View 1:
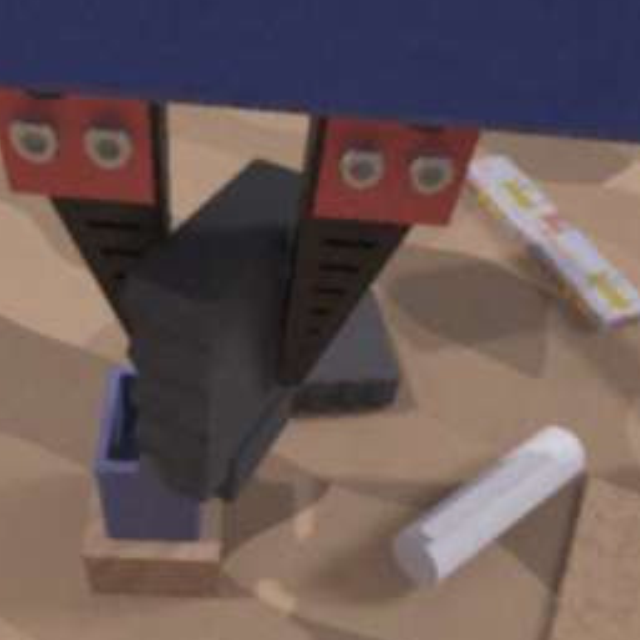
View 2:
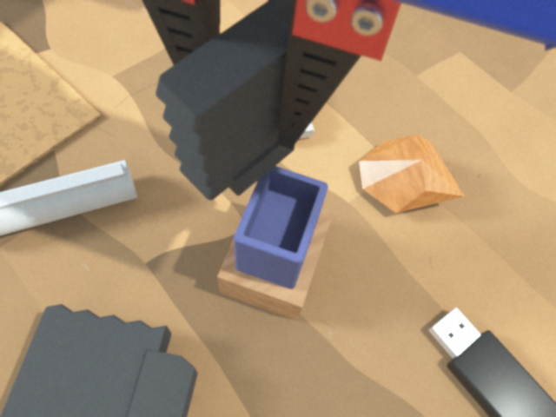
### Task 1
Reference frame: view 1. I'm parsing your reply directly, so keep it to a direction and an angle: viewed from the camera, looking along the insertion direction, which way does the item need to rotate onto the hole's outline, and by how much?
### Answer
counterclockwise 27°

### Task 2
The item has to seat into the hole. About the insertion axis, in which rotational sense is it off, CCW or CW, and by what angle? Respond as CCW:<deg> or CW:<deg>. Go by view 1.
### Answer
CW:27

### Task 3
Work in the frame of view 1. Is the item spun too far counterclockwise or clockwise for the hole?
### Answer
Clockwise

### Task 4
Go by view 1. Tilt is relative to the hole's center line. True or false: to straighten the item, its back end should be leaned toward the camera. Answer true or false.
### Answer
true

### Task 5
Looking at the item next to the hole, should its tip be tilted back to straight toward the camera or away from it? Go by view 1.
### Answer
Its tip should be tilted back away from the camera.

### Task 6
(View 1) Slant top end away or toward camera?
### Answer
toward

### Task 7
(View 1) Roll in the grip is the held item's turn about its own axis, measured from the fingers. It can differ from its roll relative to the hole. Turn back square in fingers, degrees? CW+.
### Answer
-27°

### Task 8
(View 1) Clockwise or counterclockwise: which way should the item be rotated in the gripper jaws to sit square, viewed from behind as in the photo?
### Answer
Counterclockwise

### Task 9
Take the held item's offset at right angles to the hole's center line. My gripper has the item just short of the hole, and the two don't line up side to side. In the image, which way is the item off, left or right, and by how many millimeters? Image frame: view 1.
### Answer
Right, 13.6 mm

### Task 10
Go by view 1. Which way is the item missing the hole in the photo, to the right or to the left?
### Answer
It's missing it to the right.

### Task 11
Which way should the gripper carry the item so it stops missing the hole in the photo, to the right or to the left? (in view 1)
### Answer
It should carry it to the left.

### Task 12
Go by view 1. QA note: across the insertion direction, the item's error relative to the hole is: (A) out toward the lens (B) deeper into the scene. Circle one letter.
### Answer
A
